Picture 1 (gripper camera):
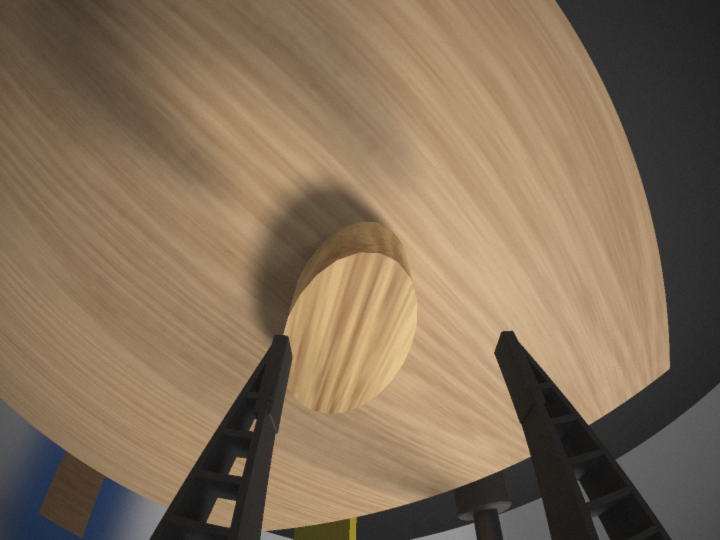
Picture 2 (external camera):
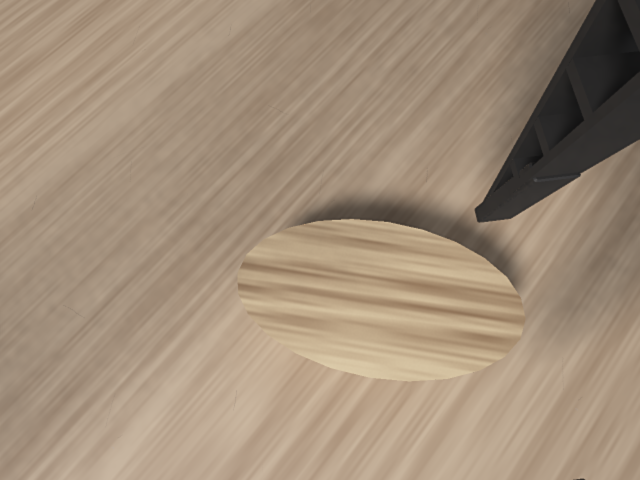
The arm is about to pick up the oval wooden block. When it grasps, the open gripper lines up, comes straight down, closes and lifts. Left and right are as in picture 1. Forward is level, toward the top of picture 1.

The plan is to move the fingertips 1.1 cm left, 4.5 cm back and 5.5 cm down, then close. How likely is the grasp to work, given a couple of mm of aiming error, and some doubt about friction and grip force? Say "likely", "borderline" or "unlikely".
unlikely

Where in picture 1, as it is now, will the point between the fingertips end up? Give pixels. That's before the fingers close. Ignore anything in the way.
(365, 334)

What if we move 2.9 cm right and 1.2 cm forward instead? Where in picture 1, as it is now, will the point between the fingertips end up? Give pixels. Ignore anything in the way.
(475, 321)

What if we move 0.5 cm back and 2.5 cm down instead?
(390, 315)
